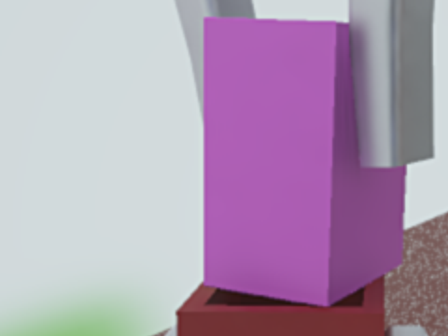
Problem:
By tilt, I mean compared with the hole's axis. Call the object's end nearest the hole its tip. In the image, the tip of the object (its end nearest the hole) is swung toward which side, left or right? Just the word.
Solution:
left
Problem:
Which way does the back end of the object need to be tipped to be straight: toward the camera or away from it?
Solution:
The back end needs to be tipped away from the camera.
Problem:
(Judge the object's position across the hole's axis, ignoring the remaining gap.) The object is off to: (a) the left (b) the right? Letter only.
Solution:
b
